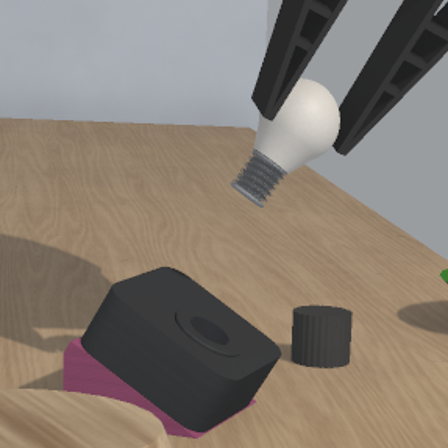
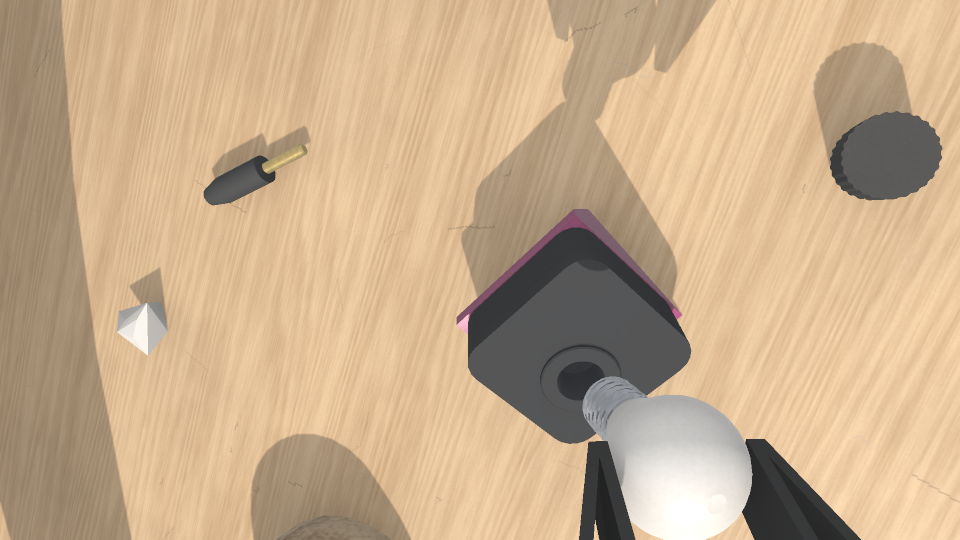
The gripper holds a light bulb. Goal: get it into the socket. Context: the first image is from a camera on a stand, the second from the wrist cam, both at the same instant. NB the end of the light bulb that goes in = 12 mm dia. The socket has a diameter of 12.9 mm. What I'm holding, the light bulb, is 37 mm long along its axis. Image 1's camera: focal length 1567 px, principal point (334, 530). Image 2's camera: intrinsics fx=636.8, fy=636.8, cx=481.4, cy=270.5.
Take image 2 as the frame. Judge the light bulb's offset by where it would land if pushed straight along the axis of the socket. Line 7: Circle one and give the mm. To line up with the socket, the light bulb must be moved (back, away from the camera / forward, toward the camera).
Back, away from the camera, 20.0 mm

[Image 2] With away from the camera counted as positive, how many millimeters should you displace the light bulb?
20.0 mm

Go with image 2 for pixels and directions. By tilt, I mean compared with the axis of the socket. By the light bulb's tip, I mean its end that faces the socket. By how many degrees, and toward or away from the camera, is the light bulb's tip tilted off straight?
11.6 degrees, away from the camera.

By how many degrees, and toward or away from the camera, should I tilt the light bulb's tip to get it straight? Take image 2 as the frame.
11.6 degrees, toward the camera.
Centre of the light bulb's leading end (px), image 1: (246, 196)
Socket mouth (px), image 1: (209, 330)
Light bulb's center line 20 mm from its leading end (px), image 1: (287, 138)
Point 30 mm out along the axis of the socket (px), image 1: (263, 244)
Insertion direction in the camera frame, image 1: [-0.53, 0.74, 0.42]
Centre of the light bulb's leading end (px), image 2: (608, 402)
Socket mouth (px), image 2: (581, 381)
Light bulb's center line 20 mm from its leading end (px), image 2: (657, 448)
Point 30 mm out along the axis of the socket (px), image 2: (601, 464)
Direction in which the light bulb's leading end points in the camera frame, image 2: [-0.23, -0.20, 0.95]
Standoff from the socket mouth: 33.7 mm
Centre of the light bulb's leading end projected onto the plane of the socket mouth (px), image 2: (582, 315)
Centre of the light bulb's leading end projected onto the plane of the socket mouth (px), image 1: (188, 291)
